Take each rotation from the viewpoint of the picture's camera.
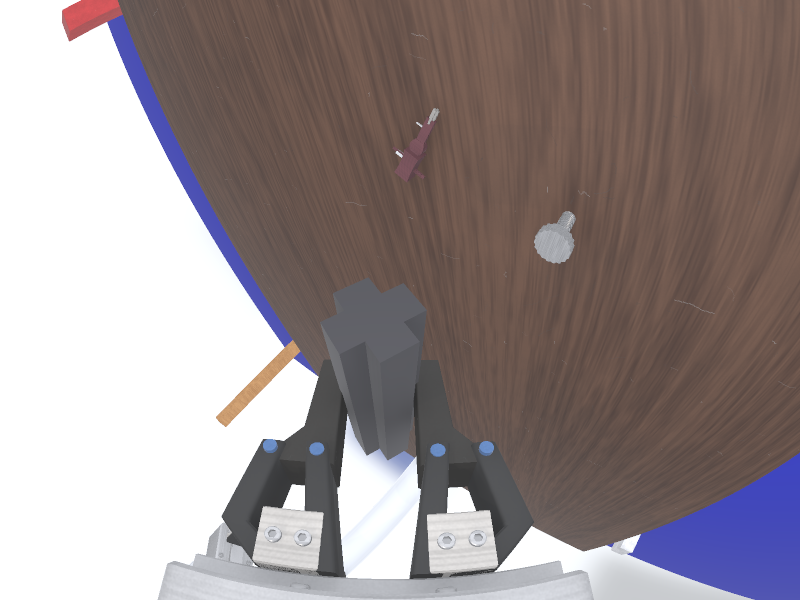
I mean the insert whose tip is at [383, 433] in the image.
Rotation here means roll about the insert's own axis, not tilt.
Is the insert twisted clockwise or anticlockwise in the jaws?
Anticlockwise

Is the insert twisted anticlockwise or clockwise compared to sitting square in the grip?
Anticlockwise

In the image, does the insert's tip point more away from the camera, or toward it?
Away
